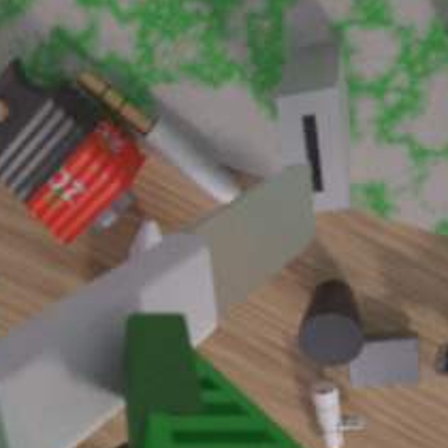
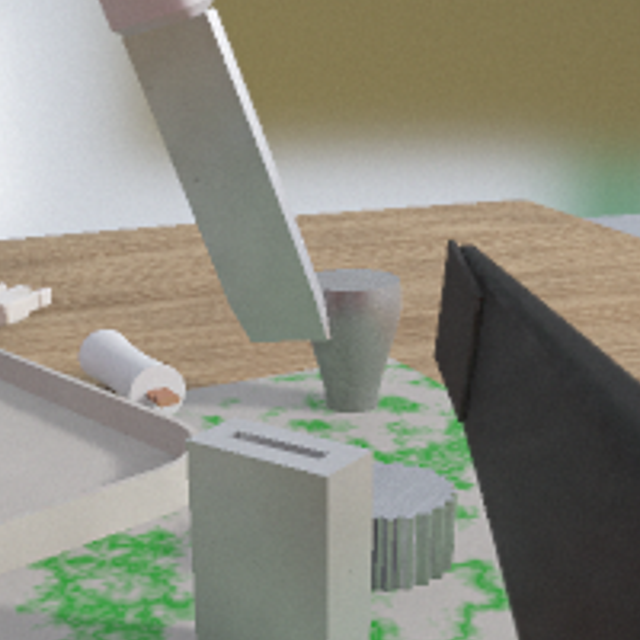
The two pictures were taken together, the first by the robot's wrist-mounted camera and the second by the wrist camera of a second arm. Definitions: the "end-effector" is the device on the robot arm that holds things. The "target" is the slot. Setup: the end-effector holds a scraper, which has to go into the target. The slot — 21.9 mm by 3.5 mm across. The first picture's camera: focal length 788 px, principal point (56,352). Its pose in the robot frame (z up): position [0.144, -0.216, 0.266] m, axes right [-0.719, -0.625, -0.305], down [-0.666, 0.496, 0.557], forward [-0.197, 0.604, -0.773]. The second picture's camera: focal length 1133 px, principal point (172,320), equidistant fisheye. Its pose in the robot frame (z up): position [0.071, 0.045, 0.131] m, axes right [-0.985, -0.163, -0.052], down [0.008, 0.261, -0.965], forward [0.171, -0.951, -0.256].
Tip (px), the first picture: (310,198)
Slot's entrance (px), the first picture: (312,154)
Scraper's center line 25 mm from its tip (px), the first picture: (270,226)
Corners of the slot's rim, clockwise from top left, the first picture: (301,116), (315,113), (324,191), (310,193)
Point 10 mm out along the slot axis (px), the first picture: (310,168)
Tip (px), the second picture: (289,339)
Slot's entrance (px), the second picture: (277,444)
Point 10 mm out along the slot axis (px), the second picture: (276,395)
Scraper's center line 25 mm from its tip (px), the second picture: (243,217)
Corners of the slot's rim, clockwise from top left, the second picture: (227,436), (239,431), (330,453), (319,459)
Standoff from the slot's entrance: 21.4 mm
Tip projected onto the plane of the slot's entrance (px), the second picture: (292,447)
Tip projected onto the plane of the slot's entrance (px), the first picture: (315,166)
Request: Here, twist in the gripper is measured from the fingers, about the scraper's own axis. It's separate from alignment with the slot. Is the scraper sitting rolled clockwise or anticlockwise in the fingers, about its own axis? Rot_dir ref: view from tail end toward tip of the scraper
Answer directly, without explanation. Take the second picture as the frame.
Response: Anticlockwise
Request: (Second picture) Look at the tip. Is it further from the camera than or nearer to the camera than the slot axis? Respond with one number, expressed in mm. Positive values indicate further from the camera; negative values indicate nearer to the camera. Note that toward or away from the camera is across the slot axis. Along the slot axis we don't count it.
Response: -1.8
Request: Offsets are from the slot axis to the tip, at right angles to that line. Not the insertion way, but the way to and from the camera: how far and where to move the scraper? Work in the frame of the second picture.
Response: 1.8 mm farther from the camera
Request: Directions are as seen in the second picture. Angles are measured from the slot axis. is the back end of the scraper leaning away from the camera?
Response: no
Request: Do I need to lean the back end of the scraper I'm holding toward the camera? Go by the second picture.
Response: No.
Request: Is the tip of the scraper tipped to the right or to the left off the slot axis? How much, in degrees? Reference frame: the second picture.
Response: Right, 18°
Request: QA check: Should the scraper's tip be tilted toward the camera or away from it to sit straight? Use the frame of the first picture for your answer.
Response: The tip should be tilted 6° toward the camera.
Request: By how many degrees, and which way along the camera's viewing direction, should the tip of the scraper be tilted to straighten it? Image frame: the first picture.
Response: 6° toward the camera
